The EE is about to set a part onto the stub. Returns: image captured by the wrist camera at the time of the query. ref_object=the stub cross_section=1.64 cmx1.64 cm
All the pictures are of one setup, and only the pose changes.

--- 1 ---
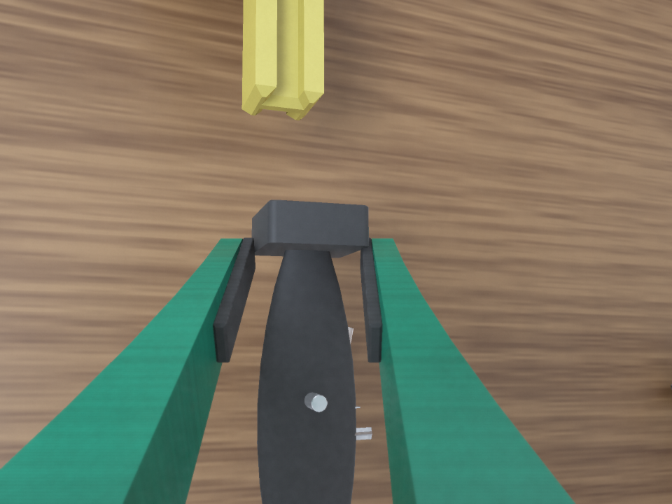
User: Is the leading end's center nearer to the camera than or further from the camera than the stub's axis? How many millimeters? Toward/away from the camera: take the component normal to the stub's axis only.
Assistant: Nearer, 7.3 mm
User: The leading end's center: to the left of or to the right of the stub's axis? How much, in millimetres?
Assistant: Right, 6.1 mm
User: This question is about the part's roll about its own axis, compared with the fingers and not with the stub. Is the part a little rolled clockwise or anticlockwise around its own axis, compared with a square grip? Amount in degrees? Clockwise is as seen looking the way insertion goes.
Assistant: Clockwise, 18 degrees
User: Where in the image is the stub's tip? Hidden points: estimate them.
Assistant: (281, 109)
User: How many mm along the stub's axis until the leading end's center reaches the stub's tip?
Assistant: 26.9 mm

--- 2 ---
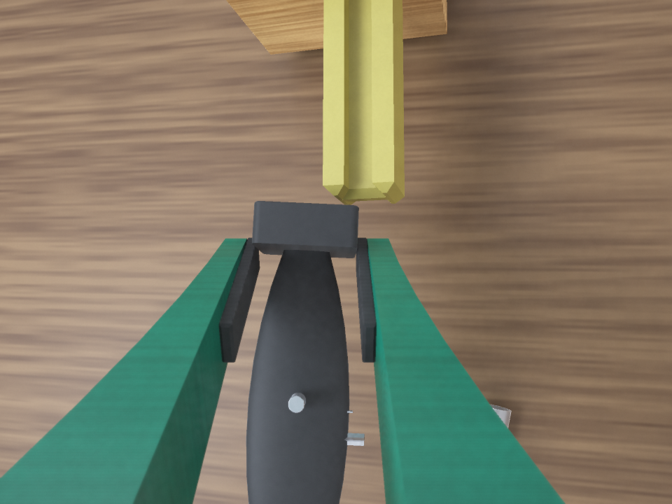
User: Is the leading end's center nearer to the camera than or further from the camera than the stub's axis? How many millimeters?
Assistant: Nearer, 6.3 mm
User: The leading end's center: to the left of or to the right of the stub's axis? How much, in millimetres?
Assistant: Left, 13.1 mm
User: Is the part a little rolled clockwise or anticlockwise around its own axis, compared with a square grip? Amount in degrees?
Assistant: 0 degrees
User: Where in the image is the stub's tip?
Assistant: (365, 199)
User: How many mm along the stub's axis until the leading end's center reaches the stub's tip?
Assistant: 4.2 mm

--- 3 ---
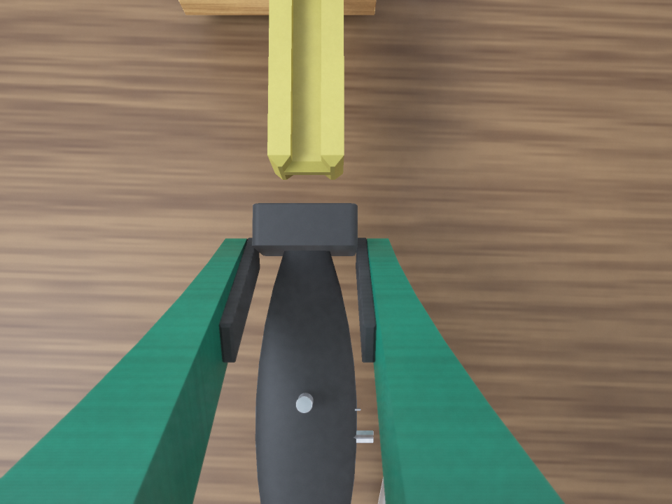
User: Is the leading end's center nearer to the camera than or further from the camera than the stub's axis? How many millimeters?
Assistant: 0.0 mm
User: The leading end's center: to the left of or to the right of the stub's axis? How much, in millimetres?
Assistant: 0.0 mm
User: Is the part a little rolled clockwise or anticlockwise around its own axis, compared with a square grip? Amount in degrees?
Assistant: 0 degrees
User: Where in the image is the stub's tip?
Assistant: (307, 173)
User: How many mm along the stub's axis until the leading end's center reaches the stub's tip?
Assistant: 8.9 mm

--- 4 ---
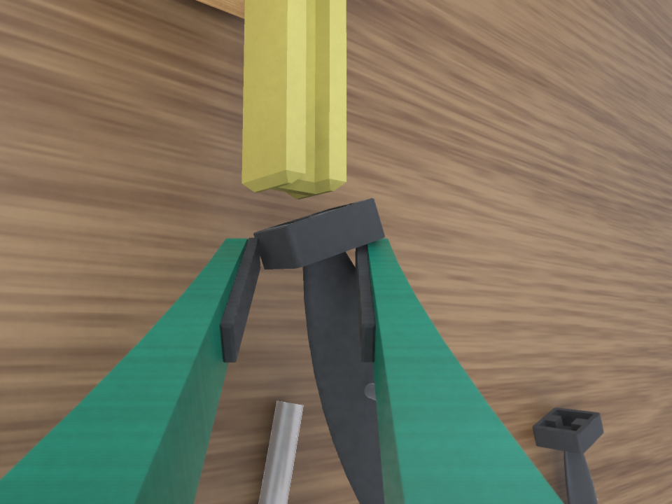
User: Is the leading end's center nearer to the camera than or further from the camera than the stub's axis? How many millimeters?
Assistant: Further, 2.2 mm
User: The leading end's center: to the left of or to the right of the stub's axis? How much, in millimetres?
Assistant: Right, 3.9 mm
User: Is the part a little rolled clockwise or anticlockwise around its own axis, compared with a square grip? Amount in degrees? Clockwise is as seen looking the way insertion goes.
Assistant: Clockwise, 27 degrees
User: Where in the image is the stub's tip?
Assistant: (293, 191)
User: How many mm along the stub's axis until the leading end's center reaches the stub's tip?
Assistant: 4.9 mm

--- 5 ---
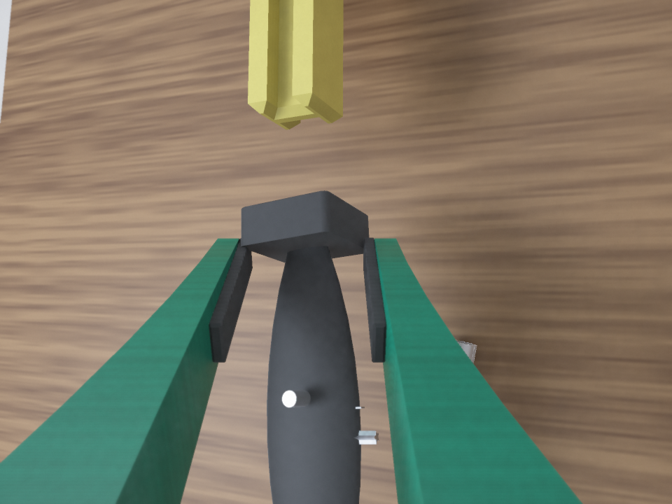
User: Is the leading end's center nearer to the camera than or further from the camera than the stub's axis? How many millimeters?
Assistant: Nearer, 1.1 mm
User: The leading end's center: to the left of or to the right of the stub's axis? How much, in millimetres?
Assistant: Right, 2.6 mm
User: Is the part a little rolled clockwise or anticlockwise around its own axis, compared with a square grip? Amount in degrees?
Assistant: Anticlockwise, 27 degrees
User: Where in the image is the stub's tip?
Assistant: (296, 118)
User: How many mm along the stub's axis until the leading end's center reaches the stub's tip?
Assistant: 22.4 mm

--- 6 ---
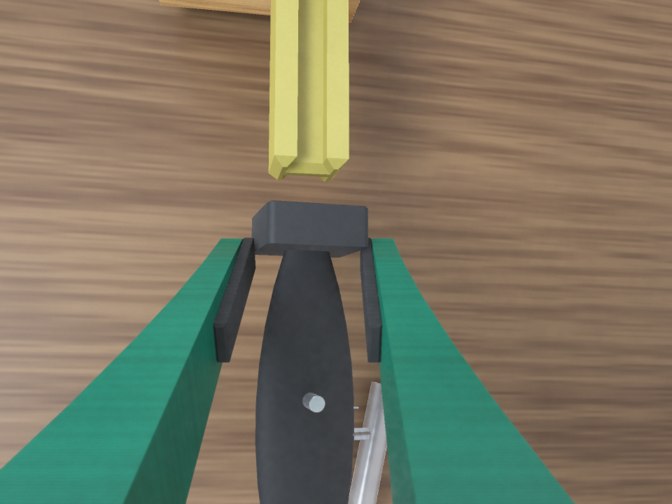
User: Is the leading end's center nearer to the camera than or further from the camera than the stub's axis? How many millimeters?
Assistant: Nearer, 1.9 mm
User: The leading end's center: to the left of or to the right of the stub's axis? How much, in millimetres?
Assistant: Right, 0.2 mm
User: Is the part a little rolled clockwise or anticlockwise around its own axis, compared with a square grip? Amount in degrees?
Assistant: Clockwise, 17 degrees
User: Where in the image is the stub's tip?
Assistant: (306, 174)
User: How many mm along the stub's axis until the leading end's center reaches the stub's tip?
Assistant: 9.1 mm
